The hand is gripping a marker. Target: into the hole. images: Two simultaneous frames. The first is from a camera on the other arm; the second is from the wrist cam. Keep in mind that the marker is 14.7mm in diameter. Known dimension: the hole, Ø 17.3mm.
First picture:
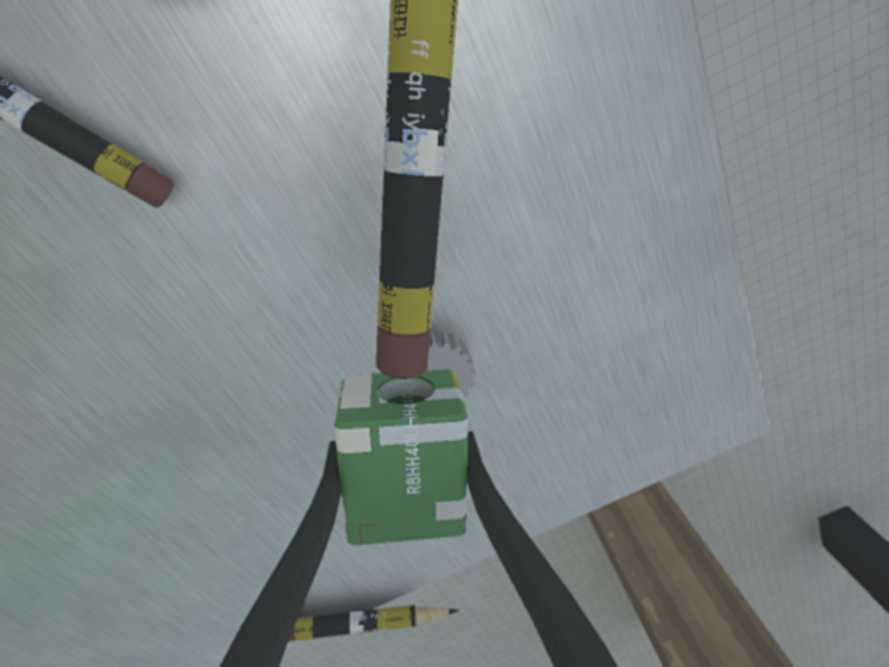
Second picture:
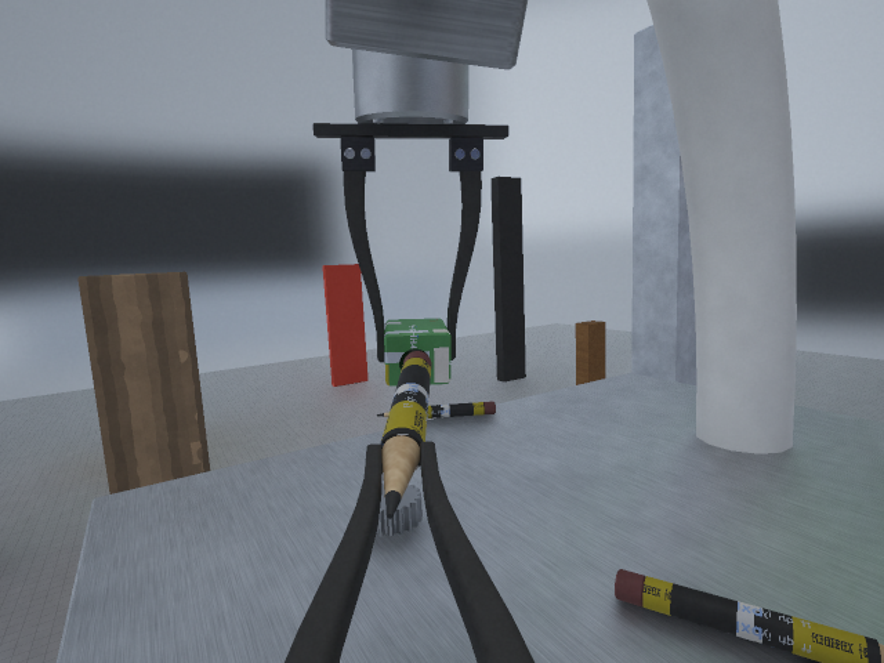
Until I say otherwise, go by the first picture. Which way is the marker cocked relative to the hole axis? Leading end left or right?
Left
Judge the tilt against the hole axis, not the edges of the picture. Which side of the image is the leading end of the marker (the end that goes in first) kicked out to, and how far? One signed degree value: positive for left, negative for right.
5.6°
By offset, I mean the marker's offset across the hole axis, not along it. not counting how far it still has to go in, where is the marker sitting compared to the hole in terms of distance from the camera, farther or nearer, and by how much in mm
nearer, 2 mm
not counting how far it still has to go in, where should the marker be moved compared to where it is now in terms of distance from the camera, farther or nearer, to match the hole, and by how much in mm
farther, 2 mm
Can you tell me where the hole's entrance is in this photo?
(406, 388)
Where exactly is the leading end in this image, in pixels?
(401, 368)
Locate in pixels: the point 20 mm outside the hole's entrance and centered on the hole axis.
(403, 326)
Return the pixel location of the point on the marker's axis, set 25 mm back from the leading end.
(406, 284)
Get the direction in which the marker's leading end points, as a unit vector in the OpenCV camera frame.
[-0.09, 0.92, 0.38]
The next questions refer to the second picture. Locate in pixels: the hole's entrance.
(415, 364)
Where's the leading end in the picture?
(417, 364)
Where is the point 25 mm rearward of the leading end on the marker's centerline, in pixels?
(415, 378)
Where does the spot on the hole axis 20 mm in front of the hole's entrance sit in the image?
(416, 375)
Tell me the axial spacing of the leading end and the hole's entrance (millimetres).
8
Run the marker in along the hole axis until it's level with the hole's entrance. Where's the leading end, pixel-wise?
(417, 360)
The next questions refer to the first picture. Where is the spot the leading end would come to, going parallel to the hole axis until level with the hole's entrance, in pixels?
(402, 393)
